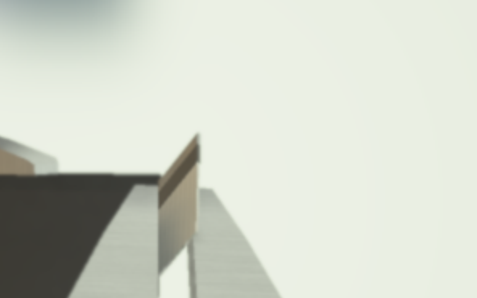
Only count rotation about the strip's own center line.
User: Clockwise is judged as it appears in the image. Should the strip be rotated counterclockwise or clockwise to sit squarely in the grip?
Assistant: Counterclockwise
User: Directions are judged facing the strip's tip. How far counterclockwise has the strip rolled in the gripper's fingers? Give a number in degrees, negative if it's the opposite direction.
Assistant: 32
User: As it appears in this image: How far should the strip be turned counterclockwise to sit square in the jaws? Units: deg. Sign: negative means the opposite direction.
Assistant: 32
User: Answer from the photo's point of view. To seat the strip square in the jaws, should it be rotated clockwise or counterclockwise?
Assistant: Counterclockwise
